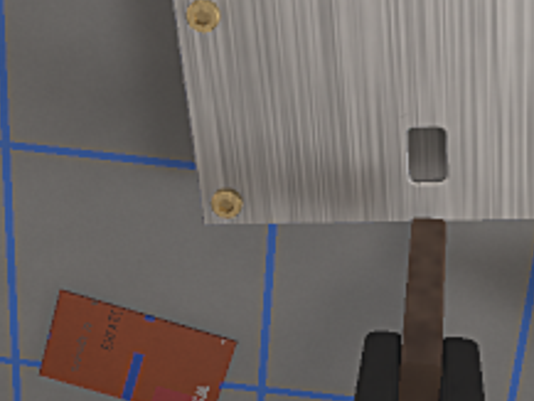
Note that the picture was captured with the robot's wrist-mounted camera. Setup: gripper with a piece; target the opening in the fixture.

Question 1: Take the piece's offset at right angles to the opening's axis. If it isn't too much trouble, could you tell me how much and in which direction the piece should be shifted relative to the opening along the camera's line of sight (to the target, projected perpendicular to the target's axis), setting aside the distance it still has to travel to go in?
11 mm toward the camera
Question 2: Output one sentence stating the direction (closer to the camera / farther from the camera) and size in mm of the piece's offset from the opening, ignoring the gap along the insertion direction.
The piece is 11 mm farther from the camera.
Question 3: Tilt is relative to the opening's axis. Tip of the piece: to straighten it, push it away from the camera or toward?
Away
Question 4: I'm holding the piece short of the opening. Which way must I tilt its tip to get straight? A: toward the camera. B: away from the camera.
B
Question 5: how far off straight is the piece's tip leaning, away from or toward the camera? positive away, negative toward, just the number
-4°
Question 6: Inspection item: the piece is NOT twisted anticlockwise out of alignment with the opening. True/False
True
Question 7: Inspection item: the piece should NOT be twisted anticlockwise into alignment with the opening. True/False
False
